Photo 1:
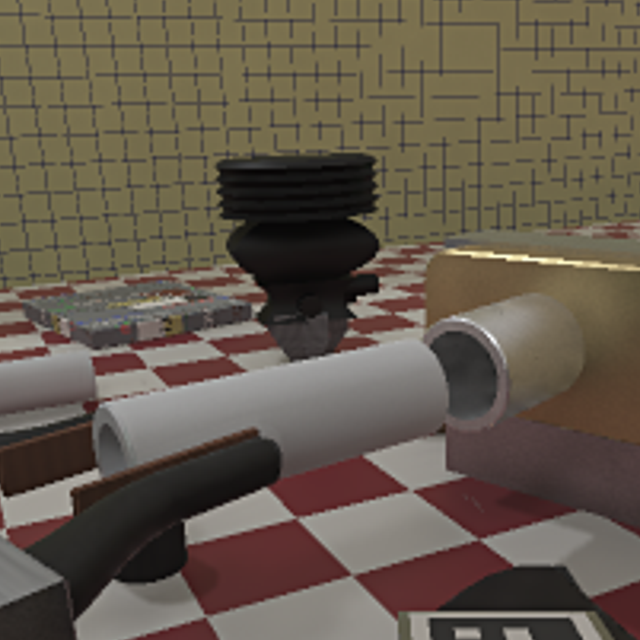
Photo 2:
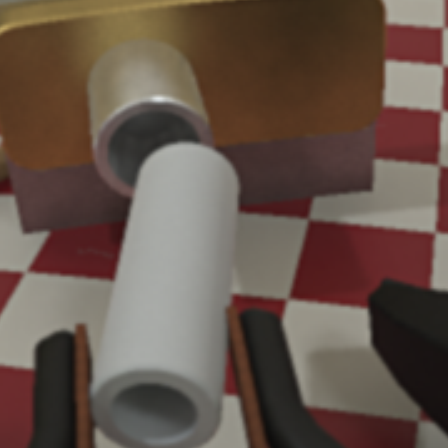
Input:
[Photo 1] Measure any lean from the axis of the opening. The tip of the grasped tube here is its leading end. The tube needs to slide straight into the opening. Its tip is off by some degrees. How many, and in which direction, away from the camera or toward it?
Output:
10 degrees, toward the camera.

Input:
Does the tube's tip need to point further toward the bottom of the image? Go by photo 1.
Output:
No

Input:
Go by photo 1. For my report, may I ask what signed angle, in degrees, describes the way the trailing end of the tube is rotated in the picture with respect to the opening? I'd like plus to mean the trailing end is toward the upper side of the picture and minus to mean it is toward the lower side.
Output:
+6°

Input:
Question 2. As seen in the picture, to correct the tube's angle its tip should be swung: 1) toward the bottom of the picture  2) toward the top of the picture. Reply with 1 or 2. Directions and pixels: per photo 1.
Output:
2

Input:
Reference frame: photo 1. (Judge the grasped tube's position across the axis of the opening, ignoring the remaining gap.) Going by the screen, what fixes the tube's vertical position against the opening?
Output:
Bring it lower

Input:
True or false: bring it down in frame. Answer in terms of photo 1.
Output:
True

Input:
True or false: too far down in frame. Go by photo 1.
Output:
False

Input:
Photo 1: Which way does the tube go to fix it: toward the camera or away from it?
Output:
Away from the camera, 5 mm.
